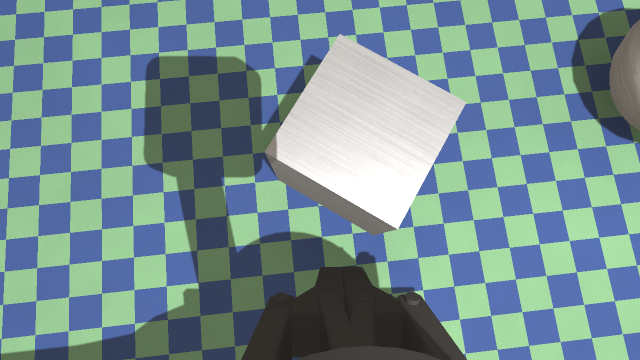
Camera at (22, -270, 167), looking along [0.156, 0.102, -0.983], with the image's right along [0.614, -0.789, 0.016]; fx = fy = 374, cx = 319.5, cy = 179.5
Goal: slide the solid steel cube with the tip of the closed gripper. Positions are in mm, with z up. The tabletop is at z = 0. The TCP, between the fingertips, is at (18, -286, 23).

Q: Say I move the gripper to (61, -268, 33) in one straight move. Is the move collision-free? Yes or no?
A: No

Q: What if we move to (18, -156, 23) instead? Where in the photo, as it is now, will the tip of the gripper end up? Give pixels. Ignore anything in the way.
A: (87, 83)

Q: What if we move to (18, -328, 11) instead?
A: (424, 352)
